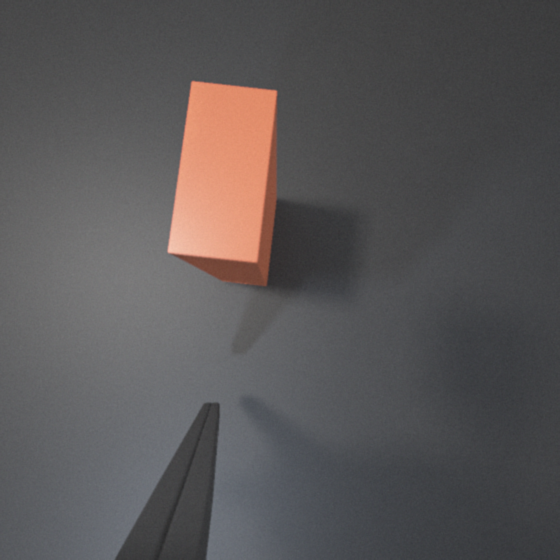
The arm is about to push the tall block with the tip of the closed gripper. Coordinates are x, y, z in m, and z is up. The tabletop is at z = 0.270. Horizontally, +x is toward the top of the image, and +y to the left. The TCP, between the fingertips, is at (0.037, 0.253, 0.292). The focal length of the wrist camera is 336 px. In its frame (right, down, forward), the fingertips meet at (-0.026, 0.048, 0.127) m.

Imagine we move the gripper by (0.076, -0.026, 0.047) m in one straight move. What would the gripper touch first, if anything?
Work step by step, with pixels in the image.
Path of the gripper's tip: (212, 406) to (285, 156)
Height above the table: 0.022 m to 0.070 m
After 0.056 m, a finger hits the tall block at (257, 273).
Answer: The tall block
